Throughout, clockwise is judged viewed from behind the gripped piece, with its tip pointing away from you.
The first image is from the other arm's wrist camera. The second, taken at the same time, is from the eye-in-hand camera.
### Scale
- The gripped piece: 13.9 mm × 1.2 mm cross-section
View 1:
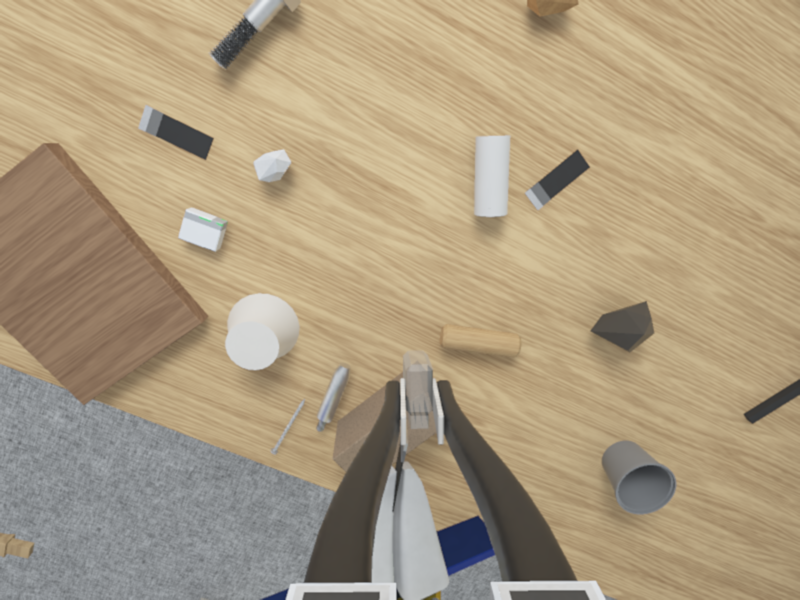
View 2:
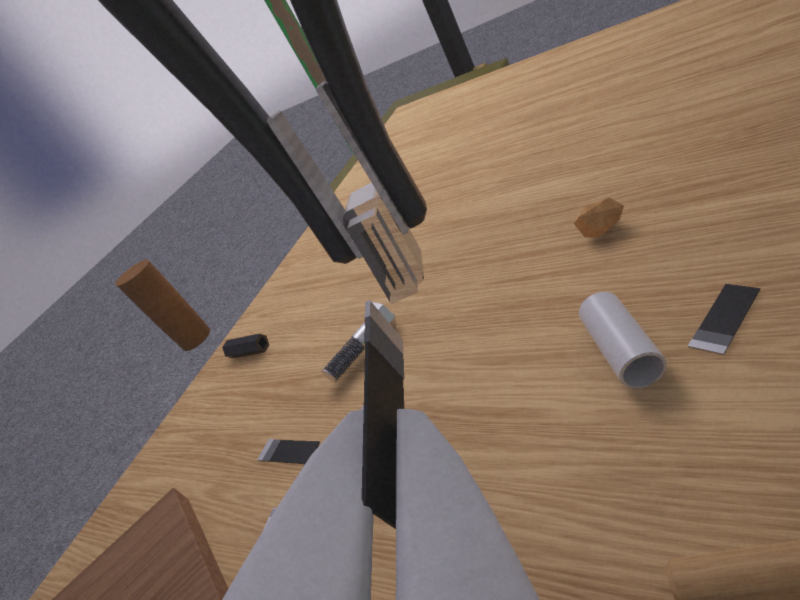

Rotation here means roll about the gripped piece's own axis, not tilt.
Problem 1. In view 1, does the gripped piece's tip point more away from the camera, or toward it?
toward
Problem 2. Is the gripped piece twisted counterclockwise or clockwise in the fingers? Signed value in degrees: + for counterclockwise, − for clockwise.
+27
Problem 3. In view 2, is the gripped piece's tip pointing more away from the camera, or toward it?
away
